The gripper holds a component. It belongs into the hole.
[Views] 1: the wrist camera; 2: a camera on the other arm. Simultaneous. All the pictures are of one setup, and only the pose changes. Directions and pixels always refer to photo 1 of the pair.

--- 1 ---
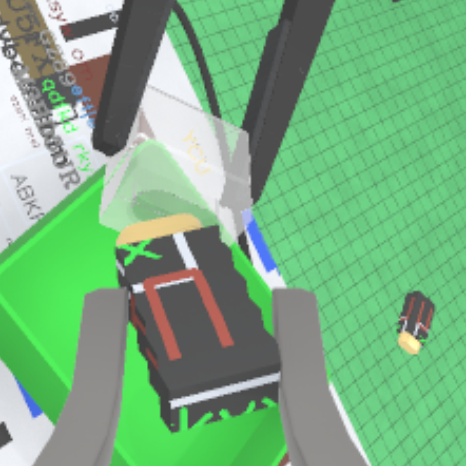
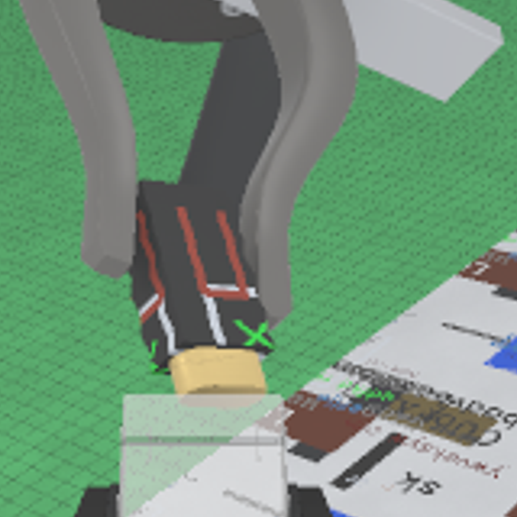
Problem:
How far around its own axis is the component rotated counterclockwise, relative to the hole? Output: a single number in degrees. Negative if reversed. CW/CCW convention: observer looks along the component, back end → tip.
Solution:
30

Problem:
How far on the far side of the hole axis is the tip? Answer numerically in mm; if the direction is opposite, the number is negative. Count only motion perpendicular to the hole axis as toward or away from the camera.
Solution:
-1.3

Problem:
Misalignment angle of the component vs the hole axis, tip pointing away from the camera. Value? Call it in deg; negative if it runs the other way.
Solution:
4

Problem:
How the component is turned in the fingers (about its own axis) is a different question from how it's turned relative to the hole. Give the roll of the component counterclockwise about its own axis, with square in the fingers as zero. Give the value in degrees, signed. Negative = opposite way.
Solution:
0

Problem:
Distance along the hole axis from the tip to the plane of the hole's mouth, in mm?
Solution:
4.8 mm

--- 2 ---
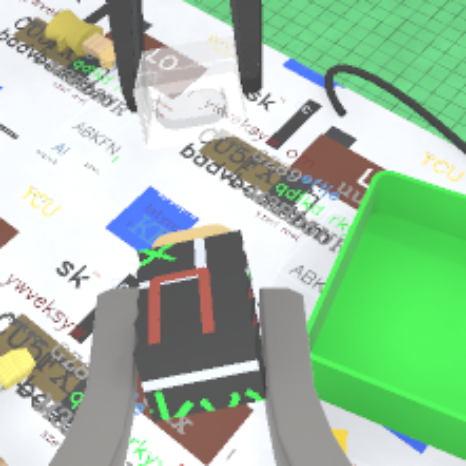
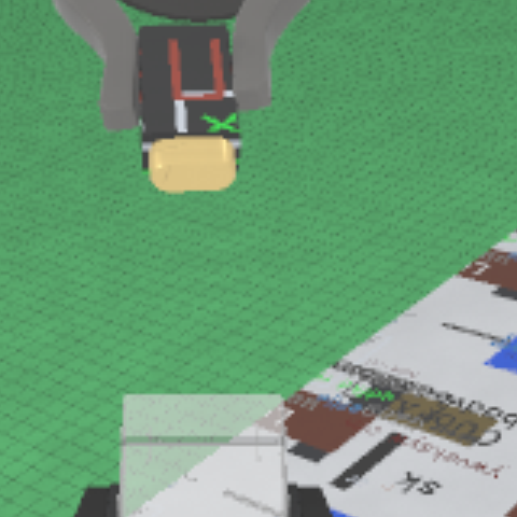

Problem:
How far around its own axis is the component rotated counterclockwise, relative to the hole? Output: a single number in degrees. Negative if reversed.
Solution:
1

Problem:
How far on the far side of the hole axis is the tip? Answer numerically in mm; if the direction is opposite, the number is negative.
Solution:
1.1

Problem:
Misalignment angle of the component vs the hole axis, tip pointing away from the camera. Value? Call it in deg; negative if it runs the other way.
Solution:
1

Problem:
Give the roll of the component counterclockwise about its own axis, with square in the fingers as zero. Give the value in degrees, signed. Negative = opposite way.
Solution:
12

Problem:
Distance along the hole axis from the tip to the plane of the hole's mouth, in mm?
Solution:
50.2 mm

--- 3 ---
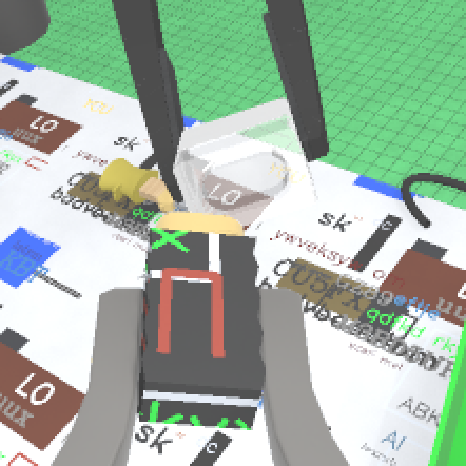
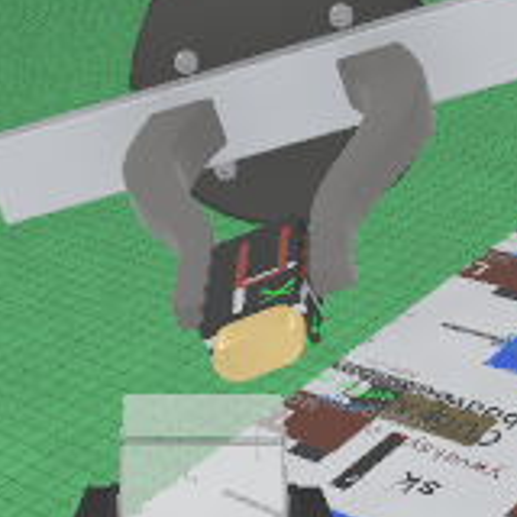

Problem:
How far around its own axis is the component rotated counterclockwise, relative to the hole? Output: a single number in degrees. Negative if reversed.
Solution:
-27

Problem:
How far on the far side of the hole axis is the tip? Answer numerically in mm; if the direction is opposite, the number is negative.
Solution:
3.6

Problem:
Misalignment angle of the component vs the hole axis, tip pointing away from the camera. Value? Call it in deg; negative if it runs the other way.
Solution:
-22

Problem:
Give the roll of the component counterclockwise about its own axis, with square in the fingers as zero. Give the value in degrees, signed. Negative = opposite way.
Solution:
-7

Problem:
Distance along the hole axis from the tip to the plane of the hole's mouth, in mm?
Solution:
12.8 mm

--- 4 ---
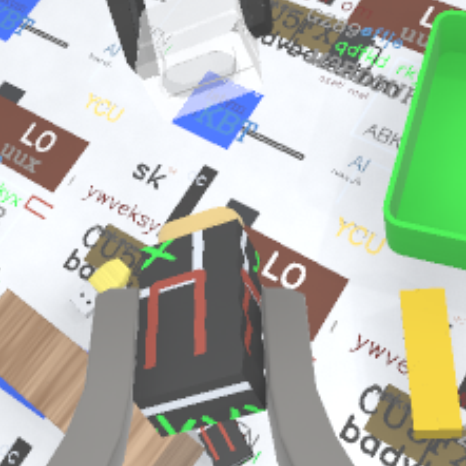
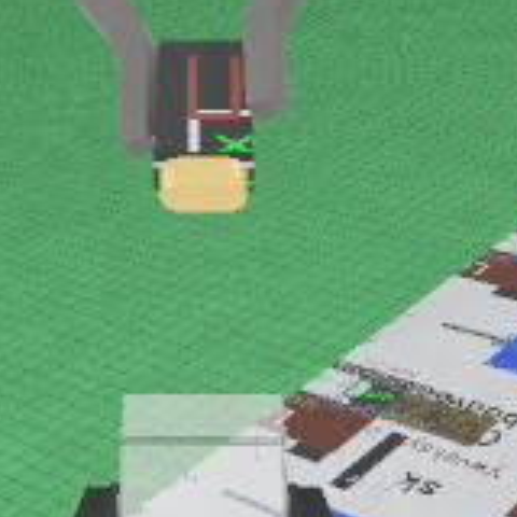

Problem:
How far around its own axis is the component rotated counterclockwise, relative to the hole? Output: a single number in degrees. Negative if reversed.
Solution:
0

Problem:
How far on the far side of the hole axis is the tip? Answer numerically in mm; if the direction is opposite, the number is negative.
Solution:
-0.1

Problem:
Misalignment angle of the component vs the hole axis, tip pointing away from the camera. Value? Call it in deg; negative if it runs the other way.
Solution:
0

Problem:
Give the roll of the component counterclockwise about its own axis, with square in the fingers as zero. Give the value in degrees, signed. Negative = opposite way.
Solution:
24

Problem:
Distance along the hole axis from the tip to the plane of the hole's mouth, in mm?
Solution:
43.9 mm

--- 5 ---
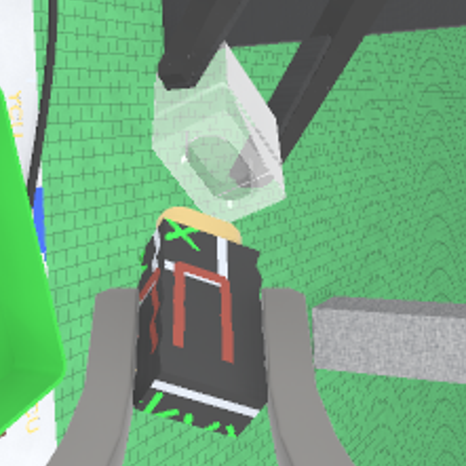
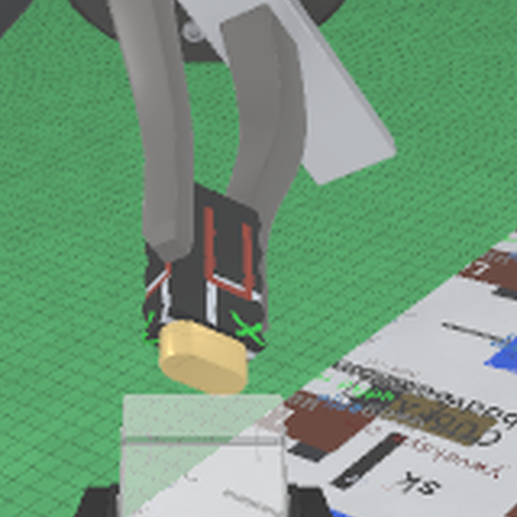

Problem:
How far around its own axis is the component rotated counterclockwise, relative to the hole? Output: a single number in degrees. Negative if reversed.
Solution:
34

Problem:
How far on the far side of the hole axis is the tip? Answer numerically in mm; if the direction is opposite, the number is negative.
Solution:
2.0

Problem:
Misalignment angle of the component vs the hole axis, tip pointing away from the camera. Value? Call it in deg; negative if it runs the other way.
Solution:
0

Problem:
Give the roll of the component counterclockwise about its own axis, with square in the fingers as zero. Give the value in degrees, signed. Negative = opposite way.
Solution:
-26

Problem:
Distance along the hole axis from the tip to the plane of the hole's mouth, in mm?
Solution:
11.8 mm
